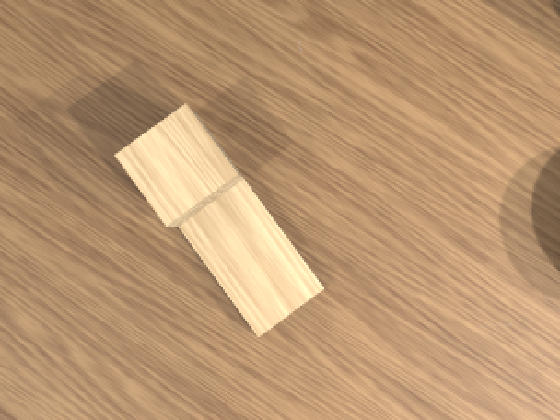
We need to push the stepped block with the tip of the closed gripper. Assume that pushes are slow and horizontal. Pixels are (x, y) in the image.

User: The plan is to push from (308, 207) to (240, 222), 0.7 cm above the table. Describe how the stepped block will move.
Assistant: It slides, and turns clockwise by about 20° (seen from above).
